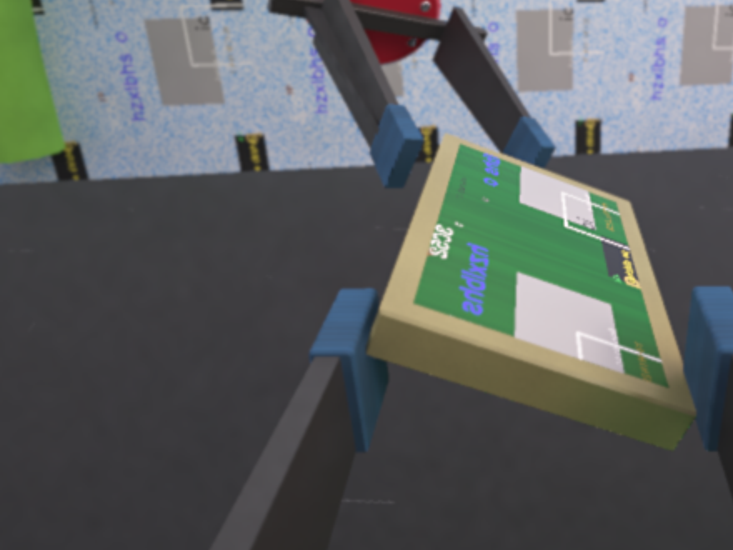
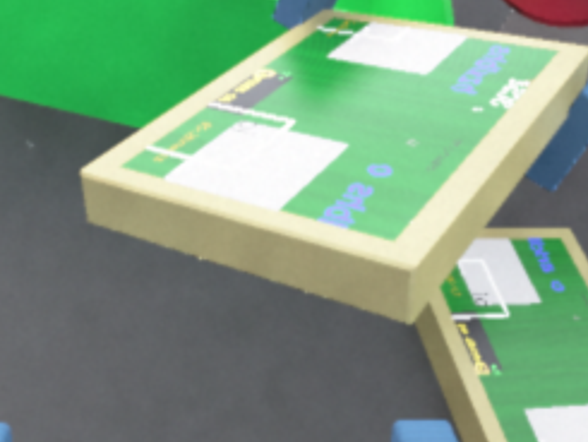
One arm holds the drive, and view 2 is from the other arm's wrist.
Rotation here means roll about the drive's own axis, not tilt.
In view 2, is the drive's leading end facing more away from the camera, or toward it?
toward
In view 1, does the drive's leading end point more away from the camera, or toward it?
away
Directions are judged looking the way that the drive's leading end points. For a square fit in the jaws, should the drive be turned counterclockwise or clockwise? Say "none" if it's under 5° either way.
counterclockwise
